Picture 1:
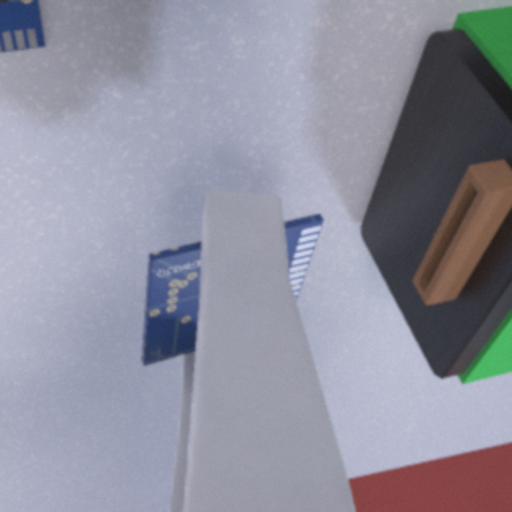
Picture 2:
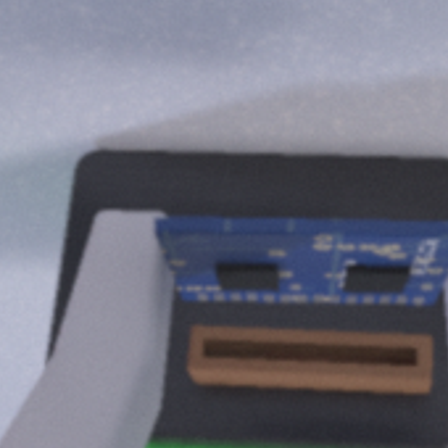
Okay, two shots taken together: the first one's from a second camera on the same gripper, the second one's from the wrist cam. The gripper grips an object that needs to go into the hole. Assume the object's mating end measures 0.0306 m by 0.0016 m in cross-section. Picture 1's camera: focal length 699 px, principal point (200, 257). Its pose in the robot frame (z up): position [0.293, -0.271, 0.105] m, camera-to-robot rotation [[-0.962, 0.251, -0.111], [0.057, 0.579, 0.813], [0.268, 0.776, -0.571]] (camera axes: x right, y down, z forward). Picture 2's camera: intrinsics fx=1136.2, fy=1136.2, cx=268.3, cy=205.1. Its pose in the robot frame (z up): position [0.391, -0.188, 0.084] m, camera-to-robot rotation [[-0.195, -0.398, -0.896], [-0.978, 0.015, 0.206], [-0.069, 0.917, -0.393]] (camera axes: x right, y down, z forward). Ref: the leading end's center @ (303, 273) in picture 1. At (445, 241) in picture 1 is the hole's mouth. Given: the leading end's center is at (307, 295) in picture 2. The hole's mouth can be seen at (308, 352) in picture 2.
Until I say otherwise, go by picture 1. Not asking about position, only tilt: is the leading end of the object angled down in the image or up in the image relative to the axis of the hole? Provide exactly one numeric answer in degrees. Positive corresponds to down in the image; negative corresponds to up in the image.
-3

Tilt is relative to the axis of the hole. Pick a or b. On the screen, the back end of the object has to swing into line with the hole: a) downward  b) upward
b

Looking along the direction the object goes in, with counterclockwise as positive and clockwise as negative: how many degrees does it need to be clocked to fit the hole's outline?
-2°

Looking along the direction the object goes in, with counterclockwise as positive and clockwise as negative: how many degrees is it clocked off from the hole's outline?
2°

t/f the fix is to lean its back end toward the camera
false

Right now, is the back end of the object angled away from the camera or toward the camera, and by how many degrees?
Toward the camera, 7 degrees

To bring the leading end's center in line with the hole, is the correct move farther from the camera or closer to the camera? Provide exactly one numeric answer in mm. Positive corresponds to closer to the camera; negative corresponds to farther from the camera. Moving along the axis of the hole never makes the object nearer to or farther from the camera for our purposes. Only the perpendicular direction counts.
-2.3

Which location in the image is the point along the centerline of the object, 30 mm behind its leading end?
(150, 313)

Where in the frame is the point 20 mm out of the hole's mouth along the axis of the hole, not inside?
(351, 261)

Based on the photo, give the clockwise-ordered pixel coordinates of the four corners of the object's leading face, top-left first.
(320, 212), (325, 219), (289, 324), (285, 318)

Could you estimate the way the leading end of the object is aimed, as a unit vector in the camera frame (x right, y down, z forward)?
[0.92, -0.22, 0.32]

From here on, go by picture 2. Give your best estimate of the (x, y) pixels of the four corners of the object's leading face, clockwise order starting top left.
(183, 287), (432, 291), (432, 304), (183, 300)

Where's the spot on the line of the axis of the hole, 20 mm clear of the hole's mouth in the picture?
(300, 310)

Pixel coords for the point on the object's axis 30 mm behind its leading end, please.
(311, 229)

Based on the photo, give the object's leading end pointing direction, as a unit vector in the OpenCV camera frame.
[0.02, 0.29, 0.96]

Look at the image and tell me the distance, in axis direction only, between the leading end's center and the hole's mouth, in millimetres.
30.8 mm

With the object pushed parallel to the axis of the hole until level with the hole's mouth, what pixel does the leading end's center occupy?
(319, 363)

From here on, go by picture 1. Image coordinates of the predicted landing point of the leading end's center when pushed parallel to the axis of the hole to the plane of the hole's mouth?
(451, 242)
